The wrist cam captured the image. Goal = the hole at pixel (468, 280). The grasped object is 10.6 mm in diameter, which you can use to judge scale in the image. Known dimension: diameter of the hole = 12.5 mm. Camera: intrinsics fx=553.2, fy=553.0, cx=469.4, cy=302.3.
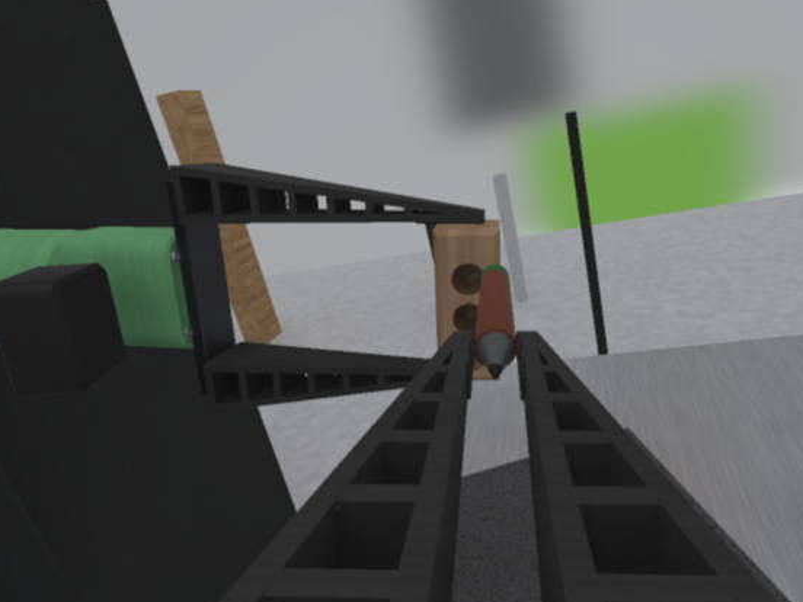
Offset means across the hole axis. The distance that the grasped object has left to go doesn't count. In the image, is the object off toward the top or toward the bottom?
Top

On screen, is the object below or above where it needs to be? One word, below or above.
above

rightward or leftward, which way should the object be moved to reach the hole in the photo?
leftward

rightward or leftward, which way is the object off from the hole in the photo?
rightward
